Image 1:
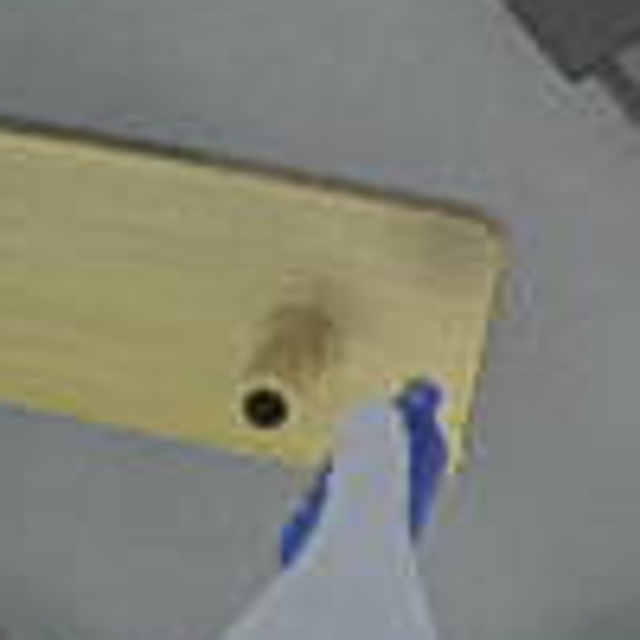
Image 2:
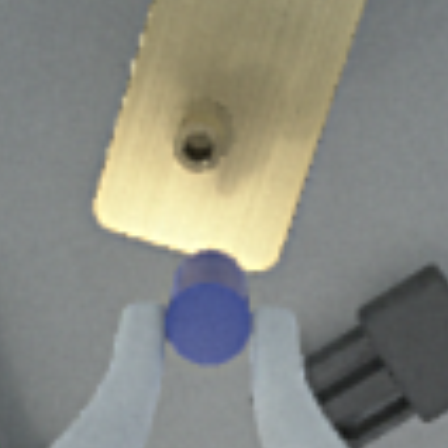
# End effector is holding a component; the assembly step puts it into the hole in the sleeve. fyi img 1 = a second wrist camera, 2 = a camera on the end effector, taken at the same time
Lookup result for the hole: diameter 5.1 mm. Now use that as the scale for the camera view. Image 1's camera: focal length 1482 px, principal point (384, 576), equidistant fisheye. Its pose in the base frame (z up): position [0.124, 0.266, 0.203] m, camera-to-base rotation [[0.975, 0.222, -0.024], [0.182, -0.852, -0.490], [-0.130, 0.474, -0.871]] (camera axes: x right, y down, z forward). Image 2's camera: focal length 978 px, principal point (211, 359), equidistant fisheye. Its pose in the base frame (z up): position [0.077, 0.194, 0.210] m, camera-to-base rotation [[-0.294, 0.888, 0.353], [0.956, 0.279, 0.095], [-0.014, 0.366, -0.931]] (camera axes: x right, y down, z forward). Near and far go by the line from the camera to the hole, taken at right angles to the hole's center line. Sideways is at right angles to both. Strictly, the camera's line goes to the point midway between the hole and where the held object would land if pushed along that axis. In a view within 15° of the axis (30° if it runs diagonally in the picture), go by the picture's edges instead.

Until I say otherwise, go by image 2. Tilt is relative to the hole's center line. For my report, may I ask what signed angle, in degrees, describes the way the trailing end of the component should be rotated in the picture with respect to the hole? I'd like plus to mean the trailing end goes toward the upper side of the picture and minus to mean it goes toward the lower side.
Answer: -4°
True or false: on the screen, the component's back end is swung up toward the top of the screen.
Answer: True
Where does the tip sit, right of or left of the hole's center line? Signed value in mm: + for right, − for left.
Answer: 2
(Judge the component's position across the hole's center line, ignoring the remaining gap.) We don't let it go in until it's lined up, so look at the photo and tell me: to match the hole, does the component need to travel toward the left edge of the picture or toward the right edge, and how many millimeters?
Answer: Toward the left edge, 2 mm
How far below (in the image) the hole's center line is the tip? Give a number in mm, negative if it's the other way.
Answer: 19
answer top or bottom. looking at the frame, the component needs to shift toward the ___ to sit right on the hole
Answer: top
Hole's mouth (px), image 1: (265, 409)
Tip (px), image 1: (421, 396)
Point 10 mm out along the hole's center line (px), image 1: (246, 444)
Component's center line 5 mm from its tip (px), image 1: (412, 413)
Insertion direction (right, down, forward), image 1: [0.13, -0.47, 0.87]
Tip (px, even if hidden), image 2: (210, 263)
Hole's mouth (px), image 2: (198, 147)
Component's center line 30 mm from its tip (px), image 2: (209, 308)
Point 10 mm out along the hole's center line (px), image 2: (196, 158)
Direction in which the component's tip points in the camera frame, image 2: [0.01, -0.30, 0.95]
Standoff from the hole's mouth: 4 mm
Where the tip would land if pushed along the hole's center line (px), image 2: (211, 256)
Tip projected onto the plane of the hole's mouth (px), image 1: (425, 382)
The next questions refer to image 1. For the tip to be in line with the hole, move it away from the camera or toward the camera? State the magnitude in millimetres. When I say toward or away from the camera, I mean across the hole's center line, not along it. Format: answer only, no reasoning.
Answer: Away, 11 mm
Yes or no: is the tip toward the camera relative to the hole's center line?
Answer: Yes
